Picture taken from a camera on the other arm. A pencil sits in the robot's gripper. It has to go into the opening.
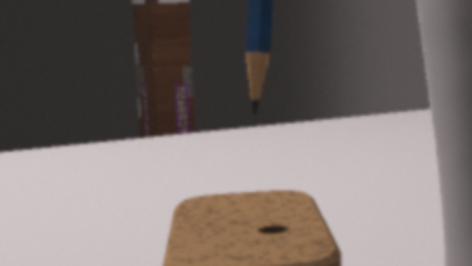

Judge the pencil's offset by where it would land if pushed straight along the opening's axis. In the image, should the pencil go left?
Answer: No
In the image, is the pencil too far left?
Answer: Yes
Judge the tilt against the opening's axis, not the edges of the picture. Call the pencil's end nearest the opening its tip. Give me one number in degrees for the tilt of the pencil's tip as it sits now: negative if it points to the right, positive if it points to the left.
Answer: +5°
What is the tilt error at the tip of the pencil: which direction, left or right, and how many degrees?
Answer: Left, 5°
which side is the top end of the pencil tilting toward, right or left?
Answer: right
